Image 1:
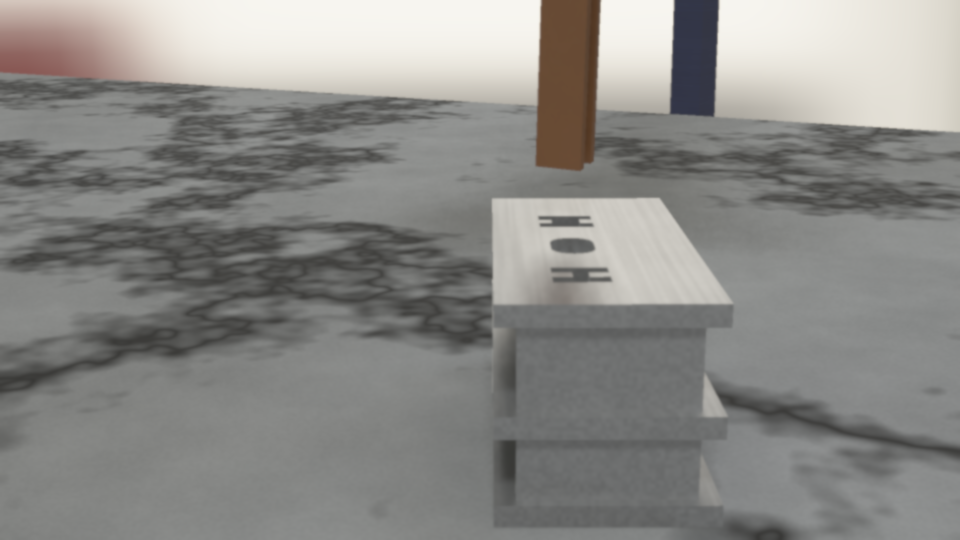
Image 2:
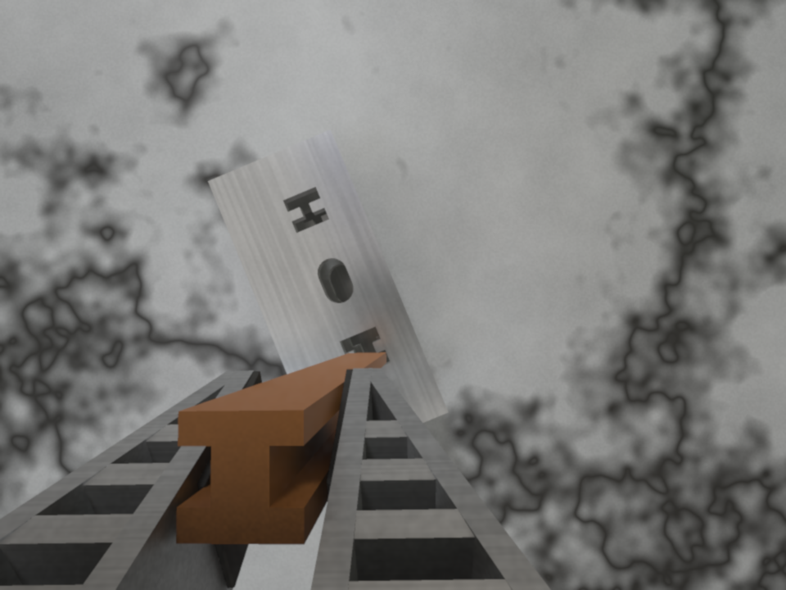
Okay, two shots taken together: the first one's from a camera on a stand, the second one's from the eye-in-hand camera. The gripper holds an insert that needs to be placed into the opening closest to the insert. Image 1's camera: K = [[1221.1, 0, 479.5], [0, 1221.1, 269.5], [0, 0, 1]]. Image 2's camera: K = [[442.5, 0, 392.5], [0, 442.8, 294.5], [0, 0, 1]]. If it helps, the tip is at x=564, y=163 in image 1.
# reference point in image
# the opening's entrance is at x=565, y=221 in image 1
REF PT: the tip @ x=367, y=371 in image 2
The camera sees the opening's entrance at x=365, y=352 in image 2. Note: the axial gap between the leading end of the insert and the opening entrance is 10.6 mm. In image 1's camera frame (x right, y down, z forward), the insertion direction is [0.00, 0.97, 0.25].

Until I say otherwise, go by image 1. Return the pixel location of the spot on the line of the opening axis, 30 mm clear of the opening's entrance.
x=567, y=65
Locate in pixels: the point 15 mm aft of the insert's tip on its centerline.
x=567, y=87
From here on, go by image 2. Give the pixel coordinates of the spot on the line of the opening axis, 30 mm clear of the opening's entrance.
x=352, y=369
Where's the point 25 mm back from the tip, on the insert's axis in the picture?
x=351, y=385
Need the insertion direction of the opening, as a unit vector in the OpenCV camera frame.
[0.02, 0.02, 1.00]
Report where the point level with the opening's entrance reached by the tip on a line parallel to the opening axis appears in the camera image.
x=370, y=365
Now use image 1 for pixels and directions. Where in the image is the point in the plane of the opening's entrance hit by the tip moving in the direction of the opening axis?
x=564, y=217
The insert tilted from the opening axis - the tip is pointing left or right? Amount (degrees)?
1.4 degrees left
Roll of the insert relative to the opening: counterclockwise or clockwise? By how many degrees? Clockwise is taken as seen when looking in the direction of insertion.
21.4 degrees clockwise
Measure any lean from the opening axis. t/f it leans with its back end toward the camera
true
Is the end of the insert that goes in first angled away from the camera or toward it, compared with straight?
away
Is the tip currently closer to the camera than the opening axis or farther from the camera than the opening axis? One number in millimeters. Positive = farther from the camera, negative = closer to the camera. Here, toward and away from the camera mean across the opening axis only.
3.8
